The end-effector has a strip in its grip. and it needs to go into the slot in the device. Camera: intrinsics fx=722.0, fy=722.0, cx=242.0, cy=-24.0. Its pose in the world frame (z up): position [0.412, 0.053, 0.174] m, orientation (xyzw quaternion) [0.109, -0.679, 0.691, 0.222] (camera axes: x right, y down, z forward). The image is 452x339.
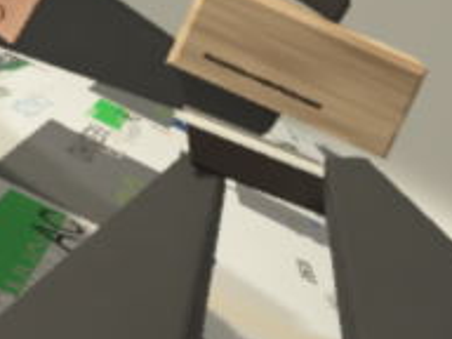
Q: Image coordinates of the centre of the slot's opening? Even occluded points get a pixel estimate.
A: (262, 81)
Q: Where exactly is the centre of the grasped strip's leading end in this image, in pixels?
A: (251, 134)
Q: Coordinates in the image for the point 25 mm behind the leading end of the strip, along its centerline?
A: (272, 186)
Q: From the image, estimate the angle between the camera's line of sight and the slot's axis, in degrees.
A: 12.1°
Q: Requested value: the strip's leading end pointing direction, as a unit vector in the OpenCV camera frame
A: [-0.12, -0.12, 0.99]
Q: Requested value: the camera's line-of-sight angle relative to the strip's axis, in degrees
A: 20.9°
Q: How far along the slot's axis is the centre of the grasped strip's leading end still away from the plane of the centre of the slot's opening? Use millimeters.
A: Can't tell exactly from nearly end-on: roughly 23 to 41 mm. A look from the side would settle it.
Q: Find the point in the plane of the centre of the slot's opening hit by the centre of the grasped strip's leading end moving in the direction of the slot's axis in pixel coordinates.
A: (251, 101)
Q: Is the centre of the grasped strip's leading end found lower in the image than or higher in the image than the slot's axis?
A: lower
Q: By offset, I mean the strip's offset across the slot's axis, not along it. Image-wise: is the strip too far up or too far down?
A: Too far down
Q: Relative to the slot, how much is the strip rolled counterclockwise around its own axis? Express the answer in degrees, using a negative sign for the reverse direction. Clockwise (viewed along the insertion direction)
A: -0.3
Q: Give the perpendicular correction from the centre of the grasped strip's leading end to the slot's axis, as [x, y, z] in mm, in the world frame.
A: [-0.1, 0.7, 5.4]
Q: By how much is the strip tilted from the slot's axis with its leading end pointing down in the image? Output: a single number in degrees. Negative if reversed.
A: -3.3
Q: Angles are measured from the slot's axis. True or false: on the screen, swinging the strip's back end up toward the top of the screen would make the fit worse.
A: False
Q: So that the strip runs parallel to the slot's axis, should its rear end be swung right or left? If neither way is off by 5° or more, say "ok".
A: left
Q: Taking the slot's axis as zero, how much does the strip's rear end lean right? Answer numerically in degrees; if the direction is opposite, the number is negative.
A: 7.8
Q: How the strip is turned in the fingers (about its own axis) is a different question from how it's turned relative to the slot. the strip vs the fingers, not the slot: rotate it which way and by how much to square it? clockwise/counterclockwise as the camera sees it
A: counterclockwise, 24.2°
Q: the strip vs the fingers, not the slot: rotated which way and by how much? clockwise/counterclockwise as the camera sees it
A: clockwise, 24.2°
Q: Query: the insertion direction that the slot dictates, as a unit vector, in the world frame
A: [-0.13, -0.98, 0.12]
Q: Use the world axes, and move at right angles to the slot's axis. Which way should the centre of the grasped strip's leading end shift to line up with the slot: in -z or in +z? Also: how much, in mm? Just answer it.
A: +z, 5 mm
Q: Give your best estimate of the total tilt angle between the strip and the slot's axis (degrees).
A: 8.4°
